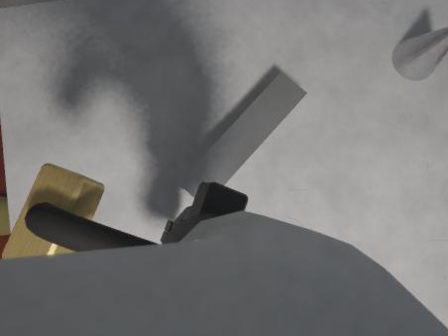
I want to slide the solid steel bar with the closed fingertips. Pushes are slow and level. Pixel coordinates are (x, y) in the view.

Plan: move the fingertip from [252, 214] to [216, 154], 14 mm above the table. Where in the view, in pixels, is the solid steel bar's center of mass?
[242, 140]

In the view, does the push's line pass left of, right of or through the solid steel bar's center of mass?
Left of it

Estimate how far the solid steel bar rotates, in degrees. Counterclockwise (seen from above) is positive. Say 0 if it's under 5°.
-25
